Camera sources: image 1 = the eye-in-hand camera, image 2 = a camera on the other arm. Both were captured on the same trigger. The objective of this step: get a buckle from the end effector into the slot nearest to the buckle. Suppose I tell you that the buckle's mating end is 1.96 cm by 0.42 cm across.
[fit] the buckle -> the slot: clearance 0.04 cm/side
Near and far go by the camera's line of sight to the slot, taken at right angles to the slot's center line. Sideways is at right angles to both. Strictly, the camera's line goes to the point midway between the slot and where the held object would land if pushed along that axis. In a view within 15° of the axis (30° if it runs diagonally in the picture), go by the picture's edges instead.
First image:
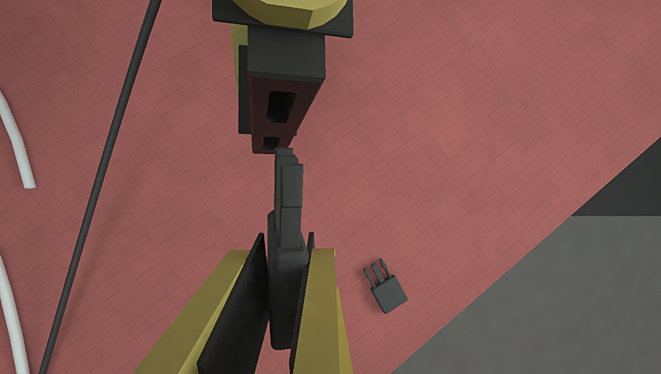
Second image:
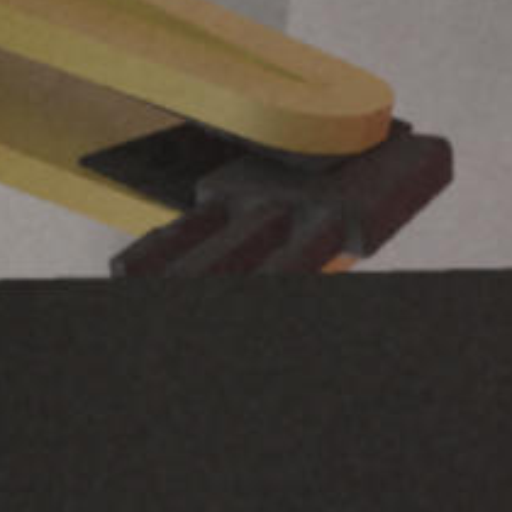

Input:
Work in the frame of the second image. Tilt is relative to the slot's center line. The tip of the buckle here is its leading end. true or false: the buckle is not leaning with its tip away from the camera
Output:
false

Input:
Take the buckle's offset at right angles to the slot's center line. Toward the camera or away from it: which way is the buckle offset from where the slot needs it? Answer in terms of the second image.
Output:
Away

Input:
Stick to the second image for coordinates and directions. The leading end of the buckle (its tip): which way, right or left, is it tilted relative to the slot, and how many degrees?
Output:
Left, 18°
